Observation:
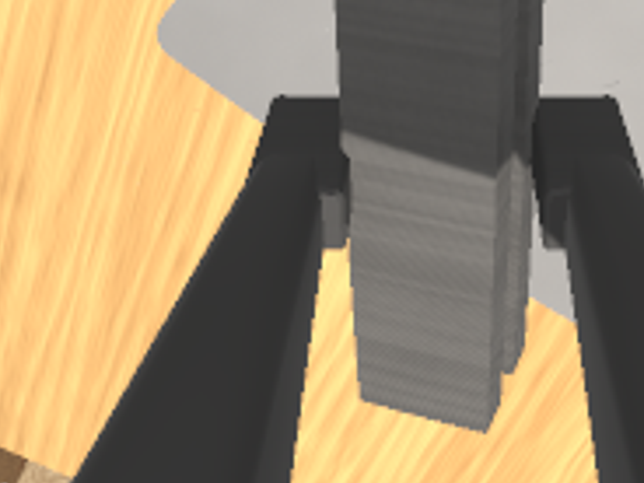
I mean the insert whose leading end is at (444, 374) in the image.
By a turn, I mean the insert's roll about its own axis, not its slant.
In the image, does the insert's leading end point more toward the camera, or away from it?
Away

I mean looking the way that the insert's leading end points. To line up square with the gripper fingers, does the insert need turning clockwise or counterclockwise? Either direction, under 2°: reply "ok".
Counterclockwise

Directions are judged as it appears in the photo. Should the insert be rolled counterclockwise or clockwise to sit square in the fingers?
Counterclockwise

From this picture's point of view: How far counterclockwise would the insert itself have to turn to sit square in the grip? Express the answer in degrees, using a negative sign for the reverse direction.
20
